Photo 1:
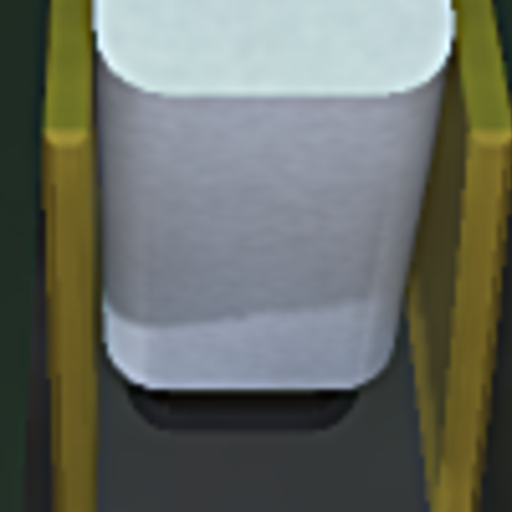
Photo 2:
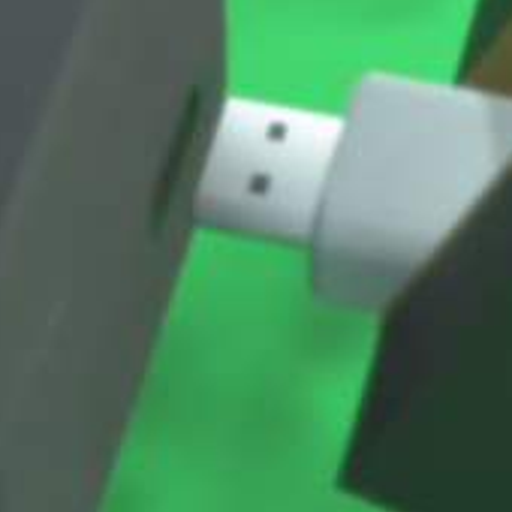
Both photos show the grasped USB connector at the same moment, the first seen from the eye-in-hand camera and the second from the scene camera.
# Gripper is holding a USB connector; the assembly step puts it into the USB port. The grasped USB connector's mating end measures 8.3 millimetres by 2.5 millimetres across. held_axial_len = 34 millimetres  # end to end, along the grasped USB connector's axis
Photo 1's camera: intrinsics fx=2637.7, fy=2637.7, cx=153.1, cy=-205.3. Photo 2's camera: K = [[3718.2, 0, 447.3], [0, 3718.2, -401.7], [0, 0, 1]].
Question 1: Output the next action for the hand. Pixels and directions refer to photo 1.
It's lined up and straight, so slide it straight in.

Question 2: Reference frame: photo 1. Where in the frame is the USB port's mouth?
(242,381)

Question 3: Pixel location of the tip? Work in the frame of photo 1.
(243,364)

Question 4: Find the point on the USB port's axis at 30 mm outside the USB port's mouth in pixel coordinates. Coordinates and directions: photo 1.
(266,73)

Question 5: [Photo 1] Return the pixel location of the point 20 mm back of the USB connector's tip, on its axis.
(258,171)

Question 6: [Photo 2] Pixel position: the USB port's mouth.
(176,153)

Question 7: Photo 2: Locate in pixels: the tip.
(208,160)

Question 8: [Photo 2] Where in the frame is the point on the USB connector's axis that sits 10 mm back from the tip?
(390,196)

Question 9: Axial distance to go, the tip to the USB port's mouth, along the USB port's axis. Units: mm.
2 mm

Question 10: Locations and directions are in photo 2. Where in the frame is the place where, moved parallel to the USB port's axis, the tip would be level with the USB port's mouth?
(176,154)

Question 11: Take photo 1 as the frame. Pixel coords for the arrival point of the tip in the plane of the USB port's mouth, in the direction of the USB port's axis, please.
(242,379)
